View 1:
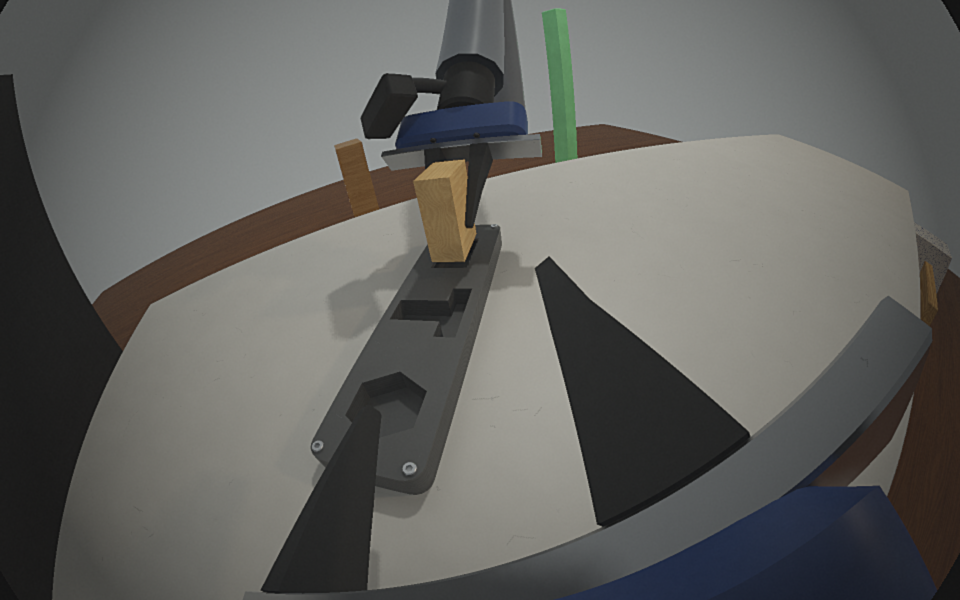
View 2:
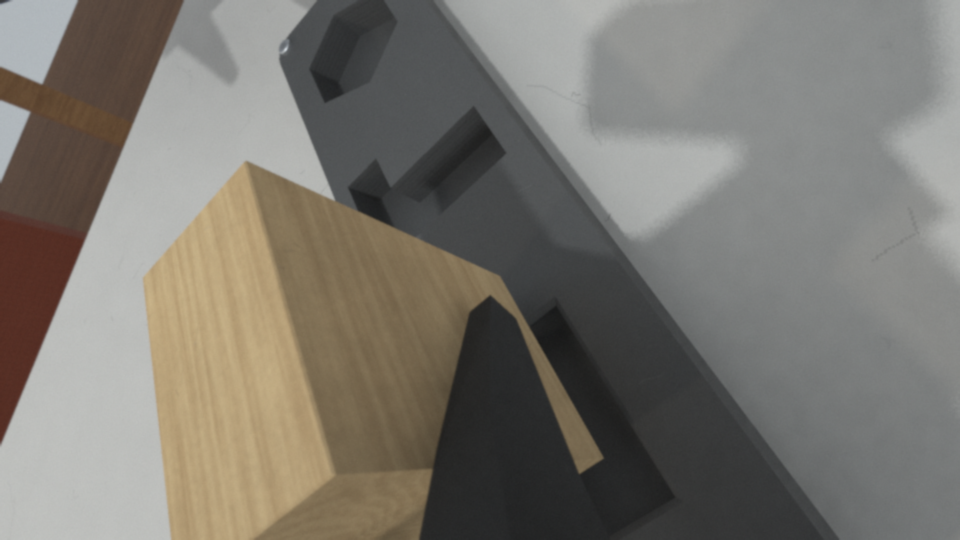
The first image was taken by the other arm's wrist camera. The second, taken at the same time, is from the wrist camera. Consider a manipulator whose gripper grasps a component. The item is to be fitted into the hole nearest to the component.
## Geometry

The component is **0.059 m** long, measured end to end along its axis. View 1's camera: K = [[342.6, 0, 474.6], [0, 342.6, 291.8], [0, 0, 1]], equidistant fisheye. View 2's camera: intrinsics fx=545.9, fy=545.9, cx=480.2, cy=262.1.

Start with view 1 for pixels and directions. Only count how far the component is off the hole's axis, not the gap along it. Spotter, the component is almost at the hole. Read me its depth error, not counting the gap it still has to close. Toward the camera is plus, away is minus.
+9.4 mm

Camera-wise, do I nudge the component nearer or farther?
farther
